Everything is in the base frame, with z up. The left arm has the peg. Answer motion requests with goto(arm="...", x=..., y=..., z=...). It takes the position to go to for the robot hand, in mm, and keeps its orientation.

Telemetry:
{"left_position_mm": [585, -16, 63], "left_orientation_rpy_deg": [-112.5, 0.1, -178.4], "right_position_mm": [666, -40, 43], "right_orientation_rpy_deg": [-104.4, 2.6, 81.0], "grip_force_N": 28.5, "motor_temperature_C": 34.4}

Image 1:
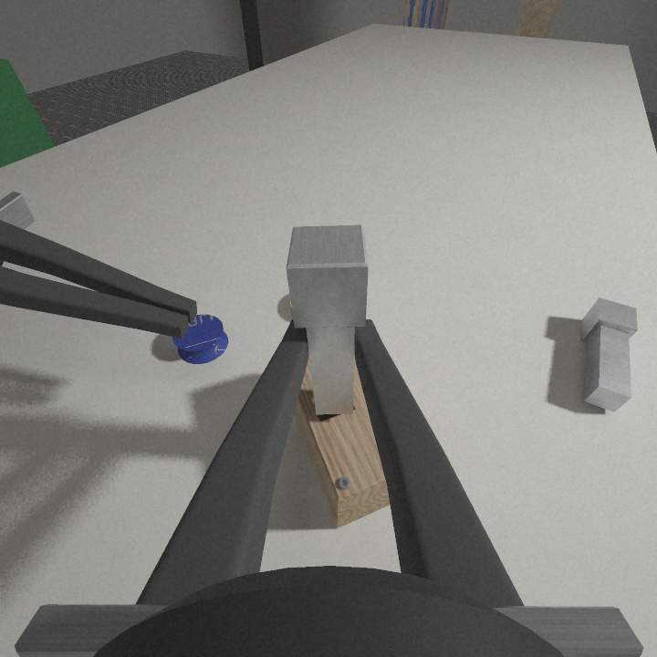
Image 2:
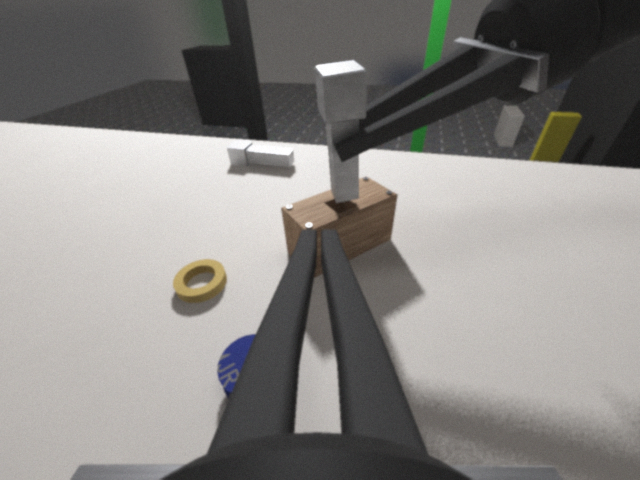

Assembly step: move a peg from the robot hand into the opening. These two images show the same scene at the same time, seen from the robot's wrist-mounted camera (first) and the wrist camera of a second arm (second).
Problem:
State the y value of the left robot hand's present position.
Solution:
-16
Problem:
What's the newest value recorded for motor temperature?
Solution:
34.4 C
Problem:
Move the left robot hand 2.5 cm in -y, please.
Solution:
goto(arm="left", x=585, y=-41, z=63)
